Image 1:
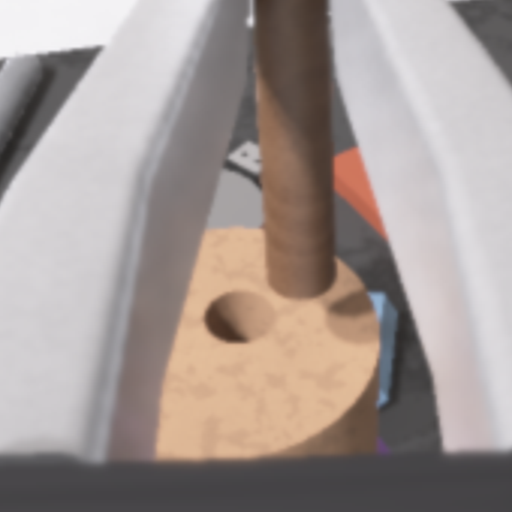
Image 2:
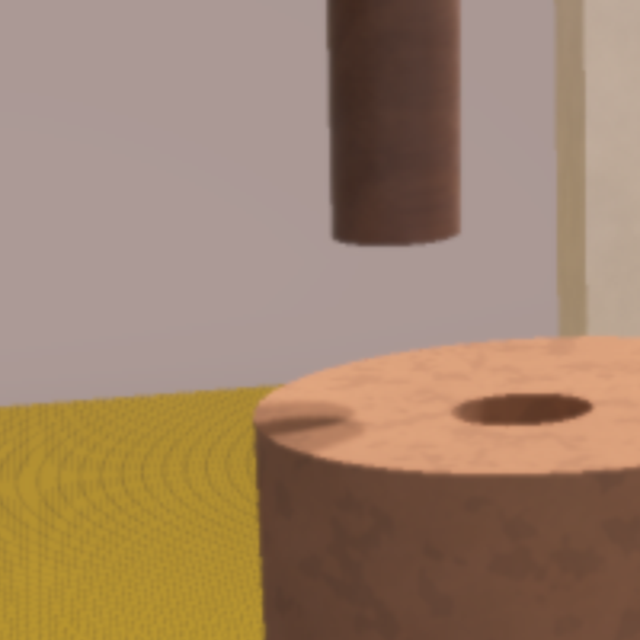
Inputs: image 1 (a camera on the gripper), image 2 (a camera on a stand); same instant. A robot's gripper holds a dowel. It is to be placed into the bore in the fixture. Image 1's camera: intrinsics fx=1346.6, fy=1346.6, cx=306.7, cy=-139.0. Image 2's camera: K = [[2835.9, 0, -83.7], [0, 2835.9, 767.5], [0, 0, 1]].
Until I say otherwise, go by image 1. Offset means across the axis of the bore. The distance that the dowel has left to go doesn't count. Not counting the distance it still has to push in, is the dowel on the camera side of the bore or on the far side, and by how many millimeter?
On the camera side, 5.2 mm.
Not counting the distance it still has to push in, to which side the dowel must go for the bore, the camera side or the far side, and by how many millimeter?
To the far side, 5.2 mm.
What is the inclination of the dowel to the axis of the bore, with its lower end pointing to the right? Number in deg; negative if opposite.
1
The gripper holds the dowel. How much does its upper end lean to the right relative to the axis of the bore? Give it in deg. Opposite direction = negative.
-1
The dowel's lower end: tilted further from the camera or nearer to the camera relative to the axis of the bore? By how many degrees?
Nearer, 1 degree
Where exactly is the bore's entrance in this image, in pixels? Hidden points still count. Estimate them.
(239, 316)
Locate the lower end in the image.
(301, 275)
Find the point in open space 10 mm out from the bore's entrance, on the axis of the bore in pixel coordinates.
(237, 259)
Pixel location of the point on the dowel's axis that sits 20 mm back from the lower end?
(296, 147)
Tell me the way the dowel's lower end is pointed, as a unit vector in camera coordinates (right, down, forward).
[0.03, 0.91, 0.42]
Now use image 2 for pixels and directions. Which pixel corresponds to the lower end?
(395, 233)
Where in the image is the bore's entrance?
(521, 409)
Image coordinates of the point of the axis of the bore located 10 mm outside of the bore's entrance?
(519, 266)
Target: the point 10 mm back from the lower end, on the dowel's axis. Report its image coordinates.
(394, 89)
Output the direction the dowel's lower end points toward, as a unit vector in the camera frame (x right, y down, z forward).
[0.07, 0.93, 0.36]
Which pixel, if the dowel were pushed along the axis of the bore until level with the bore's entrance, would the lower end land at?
(400, 398)
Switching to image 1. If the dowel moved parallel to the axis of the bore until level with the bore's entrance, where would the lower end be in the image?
(302, 343)
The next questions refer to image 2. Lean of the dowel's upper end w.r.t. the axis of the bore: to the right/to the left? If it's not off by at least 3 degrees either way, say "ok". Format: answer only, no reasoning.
ok
